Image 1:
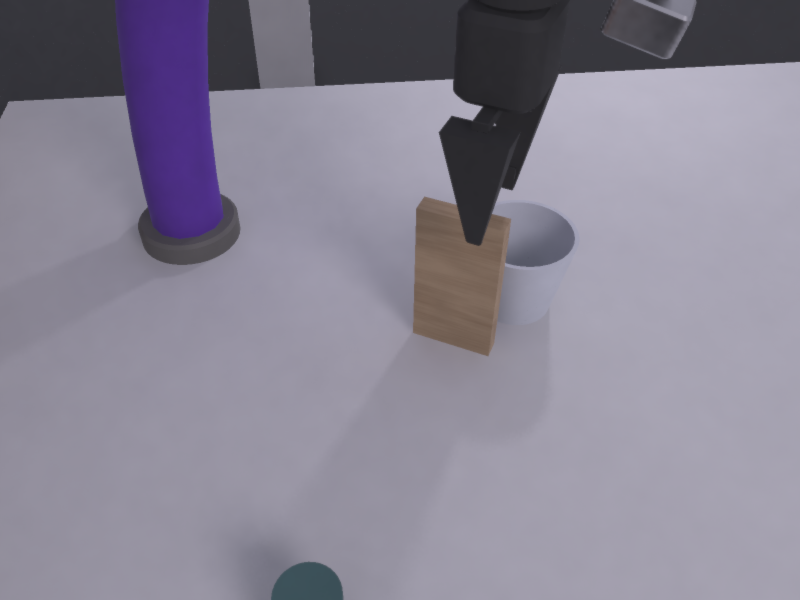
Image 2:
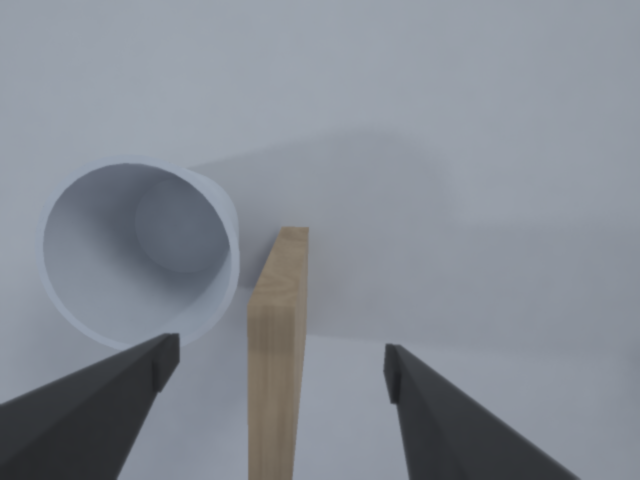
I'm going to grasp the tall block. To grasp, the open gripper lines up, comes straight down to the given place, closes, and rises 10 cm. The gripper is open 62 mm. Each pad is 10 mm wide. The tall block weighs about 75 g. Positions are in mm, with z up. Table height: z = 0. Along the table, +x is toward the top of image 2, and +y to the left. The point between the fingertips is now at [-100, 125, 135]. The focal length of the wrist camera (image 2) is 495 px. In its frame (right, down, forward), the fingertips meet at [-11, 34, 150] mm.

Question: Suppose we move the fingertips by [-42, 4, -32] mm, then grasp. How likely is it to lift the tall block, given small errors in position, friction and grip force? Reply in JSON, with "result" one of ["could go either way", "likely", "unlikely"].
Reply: {"result": "likely"}

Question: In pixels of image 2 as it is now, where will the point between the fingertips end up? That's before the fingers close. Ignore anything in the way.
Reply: [281, 416]

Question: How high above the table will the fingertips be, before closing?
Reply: 104 mm

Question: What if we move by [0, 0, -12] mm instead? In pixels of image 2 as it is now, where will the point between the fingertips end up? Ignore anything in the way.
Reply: [284, 336]

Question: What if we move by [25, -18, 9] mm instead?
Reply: [341, 283]

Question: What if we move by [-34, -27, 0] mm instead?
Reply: [369, 451]

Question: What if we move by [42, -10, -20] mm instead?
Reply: [315, 204]
